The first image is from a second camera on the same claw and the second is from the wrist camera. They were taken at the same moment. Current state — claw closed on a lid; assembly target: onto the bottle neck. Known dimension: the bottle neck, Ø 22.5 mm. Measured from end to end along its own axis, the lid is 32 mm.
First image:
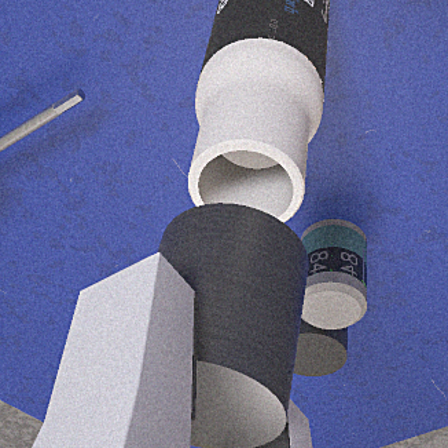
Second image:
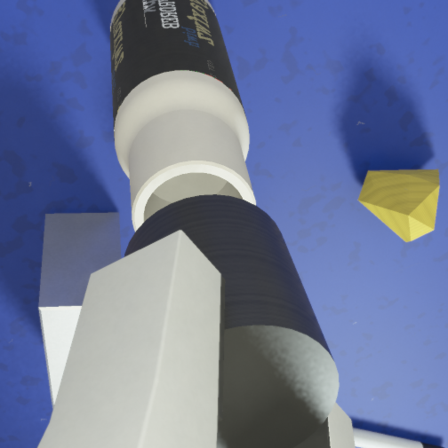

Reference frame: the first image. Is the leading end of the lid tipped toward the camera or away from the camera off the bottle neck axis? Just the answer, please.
Toward

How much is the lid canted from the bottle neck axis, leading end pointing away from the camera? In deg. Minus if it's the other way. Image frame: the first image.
-2

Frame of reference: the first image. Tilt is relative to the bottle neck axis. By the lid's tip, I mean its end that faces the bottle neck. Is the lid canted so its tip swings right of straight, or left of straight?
Right

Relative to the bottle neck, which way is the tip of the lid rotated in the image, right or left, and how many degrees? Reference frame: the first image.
Right, 3 degrees

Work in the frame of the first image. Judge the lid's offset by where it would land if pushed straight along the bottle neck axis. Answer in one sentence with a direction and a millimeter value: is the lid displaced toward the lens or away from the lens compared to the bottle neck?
It is displaced 2 mm away from the lens.

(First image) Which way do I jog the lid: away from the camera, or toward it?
toward
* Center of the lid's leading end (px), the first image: [234, 257]
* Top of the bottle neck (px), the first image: [245, 190]
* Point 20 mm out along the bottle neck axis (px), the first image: [233, 265]
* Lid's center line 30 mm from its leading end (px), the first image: [201, 400]
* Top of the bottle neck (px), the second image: [195, 216]
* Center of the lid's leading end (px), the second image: [205, 265]
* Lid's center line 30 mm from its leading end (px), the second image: [240, 393]
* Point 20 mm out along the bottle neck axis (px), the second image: [206, 287]
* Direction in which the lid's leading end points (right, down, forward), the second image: [-0.20, -0.65, 0.73]
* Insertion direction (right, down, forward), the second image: [-0.15, -0.68, 0.72]
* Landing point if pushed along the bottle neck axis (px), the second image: [196, 208]
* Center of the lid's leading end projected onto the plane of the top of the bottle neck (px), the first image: [243, 197]

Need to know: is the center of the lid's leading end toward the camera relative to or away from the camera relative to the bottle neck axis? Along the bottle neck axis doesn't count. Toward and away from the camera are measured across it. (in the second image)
Toward
